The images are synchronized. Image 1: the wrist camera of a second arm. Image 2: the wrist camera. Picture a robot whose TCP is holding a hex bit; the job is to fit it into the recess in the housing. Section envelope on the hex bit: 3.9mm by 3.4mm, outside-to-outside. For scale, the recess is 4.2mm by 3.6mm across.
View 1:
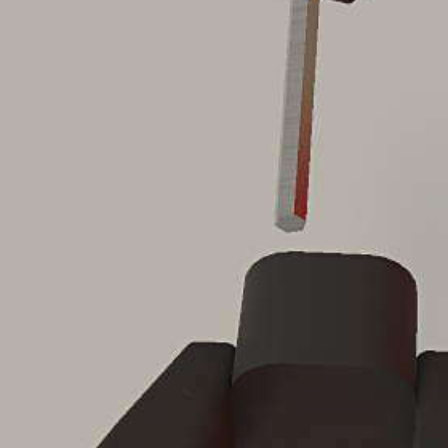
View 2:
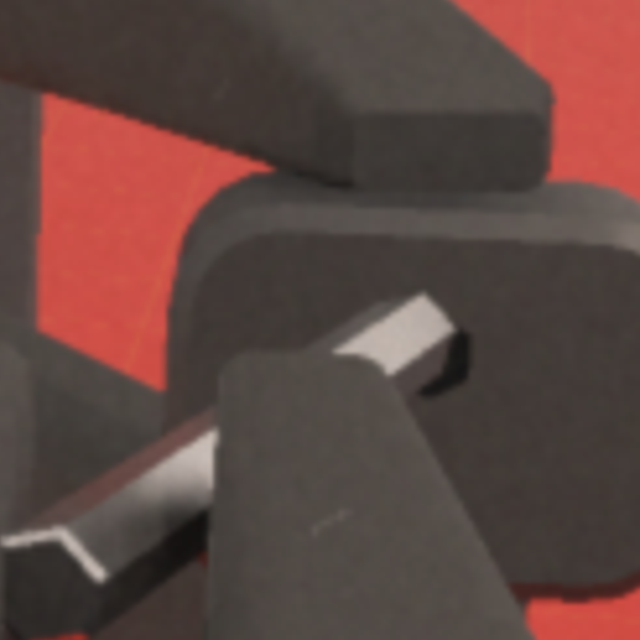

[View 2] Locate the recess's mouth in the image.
[430, 355]
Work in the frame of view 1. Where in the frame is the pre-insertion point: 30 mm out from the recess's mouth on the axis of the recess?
[323, 145]
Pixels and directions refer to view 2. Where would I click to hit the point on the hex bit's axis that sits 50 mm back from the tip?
[98, 552]
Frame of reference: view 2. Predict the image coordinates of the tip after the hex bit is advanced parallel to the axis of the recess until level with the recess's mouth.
[402, 290]
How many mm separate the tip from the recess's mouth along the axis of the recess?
14.1 mm
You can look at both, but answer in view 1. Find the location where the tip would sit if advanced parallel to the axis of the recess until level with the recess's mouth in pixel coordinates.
[280, 315]
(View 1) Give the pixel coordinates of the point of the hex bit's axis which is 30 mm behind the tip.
[303, 24]
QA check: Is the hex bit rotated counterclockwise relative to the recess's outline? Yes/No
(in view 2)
No
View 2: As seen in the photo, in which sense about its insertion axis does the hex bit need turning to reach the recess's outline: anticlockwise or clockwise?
anticlockwise
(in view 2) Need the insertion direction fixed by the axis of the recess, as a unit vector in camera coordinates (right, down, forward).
[-0.02, -0.21, 0.98]
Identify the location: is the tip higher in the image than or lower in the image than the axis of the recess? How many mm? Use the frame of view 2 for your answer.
higher, 3.0 mm
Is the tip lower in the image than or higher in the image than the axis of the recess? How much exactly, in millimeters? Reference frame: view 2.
higher, 3.0 mm
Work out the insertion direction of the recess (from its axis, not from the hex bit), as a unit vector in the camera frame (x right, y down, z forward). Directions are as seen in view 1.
[-0.02, 0.79, -0.61]
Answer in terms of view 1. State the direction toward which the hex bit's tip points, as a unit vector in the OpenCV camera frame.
[-0.02, 0.91, -0.42]
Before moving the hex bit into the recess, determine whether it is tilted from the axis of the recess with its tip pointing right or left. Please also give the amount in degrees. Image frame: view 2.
right, 13 degrees
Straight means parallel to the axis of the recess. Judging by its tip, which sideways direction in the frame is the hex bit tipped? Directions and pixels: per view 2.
Right
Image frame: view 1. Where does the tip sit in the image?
[289, 224]
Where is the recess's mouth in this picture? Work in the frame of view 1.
[308, 325]
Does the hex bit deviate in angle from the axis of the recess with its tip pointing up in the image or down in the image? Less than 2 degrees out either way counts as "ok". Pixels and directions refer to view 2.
ok
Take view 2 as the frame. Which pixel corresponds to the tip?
[411, 336]
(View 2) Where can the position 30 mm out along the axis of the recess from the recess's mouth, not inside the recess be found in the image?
[456, 475]
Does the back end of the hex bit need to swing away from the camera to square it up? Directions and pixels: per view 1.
Yes
